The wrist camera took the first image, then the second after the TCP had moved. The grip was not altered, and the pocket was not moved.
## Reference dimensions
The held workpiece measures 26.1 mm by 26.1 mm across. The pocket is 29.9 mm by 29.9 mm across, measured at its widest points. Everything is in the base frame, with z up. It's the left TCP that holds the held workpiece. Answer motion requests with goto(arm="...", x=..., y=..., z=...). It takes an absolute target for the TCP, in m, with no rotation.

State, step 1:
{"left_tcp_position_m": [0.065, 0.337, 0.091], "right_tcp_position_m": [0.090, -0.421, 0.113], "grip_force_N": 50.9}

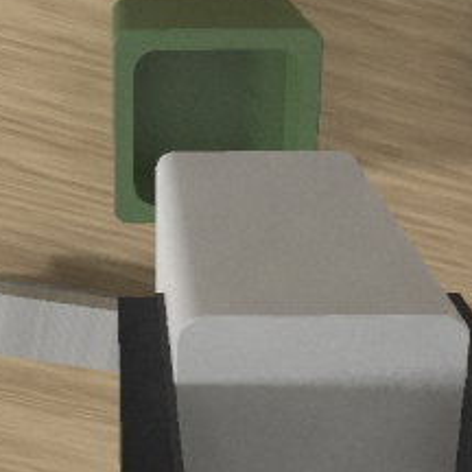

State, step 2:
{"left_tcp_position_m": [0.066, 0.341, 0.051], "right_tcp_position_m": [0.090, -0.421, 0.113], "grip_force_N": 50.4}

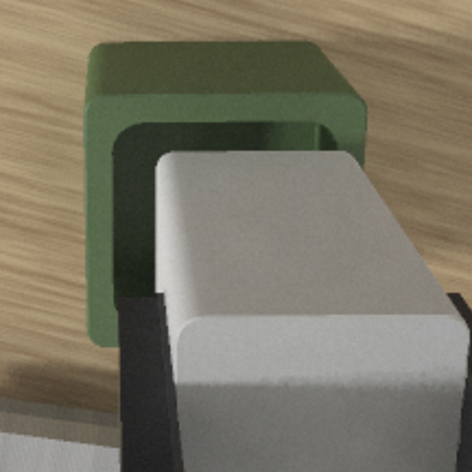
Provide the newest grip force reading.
50.4 N
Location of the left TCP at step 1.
[0.065, 0.337, 0.091]
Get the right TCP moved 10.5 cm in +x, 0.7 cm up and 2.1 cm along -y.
goto(arm="right", x=0.195, y=-0.442, z=0.120)
